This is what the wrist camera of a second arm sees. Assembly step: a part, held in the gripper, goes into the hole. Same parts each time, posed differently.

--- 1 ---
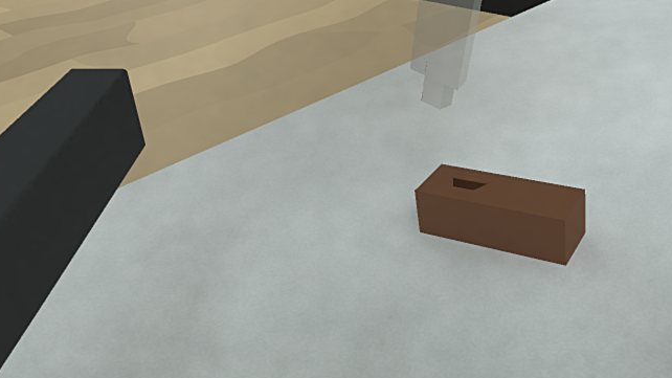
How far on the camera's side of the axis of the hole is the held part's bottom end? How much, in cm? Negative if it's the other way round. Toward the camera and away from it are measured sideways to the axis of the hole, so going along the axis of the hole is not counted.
-0.36

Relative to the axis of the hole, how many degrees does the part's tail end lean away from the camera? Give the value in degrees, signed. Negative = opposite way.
-17

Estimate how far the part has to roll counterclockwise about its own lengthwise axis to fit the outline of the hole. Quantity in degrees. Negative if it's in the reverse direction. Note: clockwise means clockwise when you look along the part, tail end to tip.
+1

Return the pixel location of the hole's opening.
(466, 183)

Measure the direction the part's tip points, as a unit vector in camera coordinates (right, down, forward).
[-0.13, 0.73, 0.67]

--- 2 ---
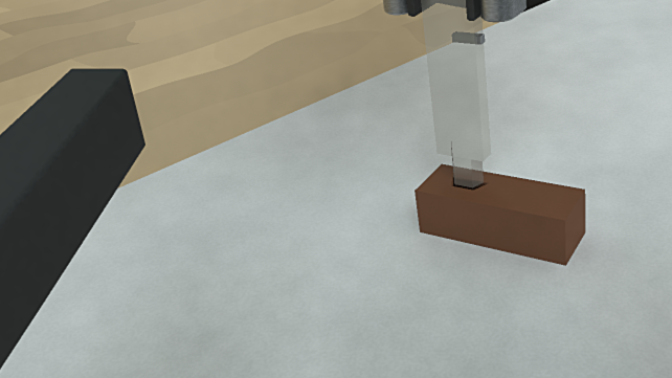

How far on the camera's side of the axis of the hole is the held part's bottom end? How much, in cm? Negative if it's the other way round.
0.00

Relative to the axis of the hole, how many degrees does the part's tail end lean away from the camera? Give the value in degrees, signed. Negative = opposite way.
0

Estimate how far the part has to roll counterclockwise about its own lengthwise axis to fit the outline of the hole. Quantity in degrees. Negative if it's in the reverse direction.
0

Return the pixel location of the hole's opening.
(466, 183)

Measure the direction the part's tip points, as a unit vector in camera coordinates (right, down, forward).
[0.09, 0.89, 0.44]

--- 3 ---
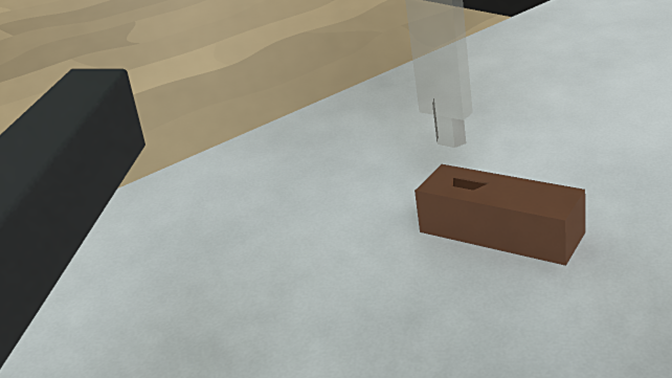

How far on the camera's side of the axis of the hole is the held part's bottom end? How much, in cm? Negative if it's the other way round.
-0.34

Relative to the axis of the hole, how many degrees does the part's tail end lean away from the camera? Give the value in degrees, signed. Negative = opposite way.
0

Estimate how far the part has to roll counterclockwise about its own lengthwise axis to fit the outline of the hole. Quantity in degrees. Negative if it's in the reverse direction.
+5

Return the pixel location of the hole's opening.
(466, 183)

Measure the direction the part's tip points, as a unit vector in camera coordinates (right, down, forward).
[0.10, 0.89, 0.44]

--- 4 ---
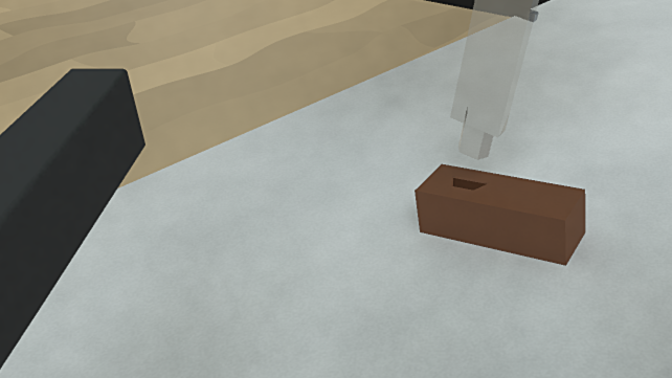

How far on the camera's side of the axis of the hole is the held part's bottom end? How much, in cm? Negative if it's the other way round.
+0.10

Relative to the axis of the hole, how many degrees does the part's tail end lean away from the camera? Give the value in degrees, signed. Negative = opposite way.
-5

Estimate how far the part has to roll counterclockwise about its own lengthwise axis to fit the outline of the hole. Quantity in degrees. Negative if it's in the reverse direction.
0

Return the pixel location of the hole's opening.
(466, 183)

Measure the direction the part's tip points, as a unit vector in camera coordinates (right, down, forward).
[-0.17, 0.84, 0.51]

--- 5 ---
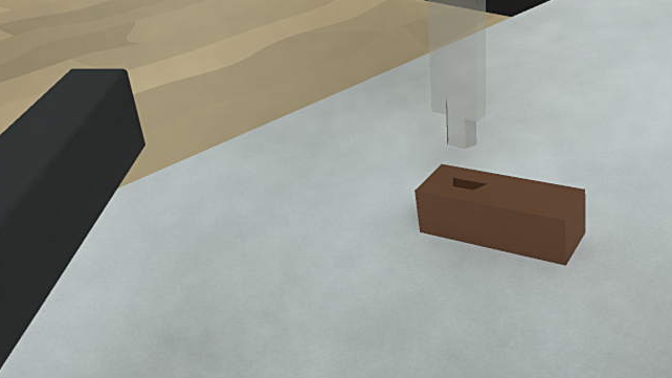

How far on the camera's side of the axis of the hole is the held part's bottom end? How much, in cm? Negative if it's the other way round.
-0.36

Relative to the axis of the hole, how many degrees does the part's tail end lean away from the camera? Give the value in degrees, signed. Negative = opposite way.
0

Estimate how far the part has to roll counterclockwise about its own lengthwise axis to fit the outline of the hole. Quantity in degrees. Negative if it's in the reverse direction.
+3

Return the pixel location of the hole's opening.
(466, 183)

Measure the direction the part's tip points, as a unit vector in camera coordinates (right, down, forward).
[0.03, 0.90, 0.44]

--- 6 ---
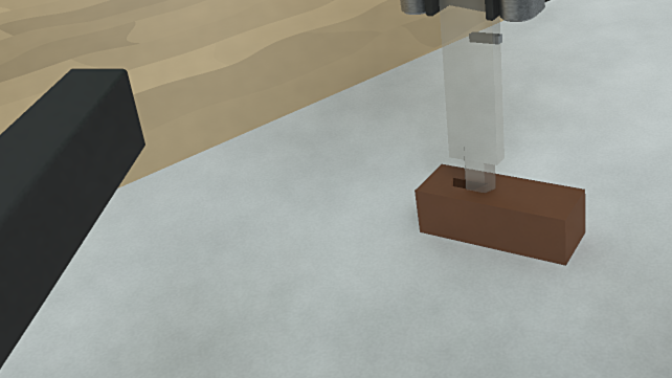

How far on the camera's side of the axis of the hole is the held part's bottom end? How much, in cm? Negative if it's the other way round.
+0.36

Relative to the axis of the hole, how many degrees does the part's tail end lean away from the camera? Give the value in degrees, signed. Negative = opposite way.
+3

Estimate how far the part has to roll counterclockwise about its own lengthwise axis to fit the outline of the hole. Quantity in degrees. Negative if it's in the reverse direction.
0

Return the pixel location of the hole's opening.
(466, 183)

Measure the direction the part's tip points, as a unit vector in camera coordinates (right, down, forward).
[0.06, 0.92, 0.39]

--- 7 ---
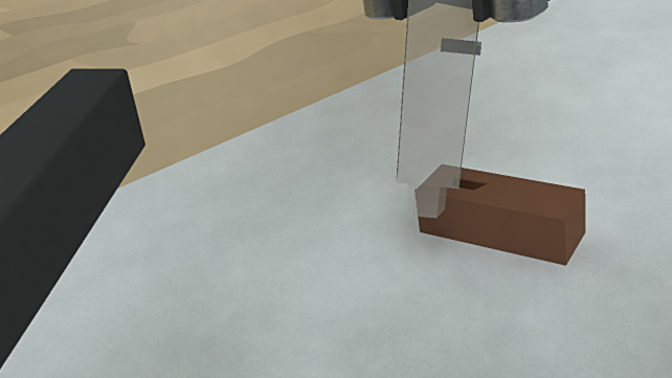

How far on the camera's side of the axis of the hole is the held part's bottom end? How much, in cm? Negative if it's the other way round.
+3.06

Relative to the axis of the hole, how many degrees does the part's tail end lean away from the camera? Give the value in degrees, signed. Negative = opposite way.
-5

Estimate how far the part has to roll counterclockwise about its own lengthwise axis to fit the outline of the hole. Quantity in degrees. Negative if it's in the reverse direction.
-25

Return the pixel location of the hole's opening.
(466, 183)

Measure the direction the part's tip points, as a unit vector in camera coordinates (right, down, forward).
[-0.09, 0.85, 0.51]

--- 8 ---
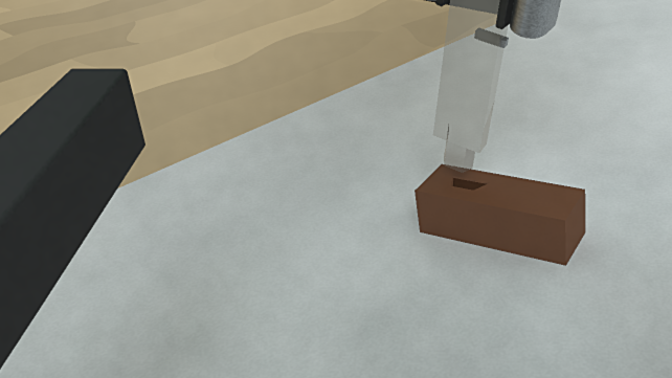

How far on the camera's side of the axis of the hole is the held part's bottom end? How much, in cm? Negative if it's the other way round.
-0.52

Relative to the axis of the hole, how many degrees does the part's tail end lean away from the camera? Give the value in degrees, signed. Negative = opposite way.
-11

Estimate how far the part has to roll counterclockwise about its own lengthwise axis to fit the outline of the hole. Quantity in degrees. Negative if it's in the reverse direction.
-2

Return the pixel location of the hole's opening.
(466, 183)

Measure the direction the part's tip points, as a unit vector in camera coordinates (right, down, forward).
[-0.11, 0.80, 0.59]
